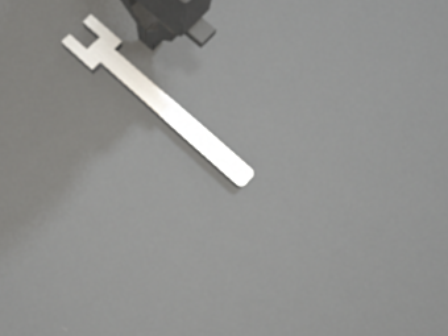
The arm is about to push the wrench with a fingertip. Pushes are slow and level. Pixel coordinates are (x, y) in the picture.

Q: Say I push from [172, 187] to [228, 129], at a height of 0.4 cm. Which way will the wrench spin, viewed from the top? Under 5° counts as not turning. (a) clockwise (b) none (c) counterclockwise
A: c
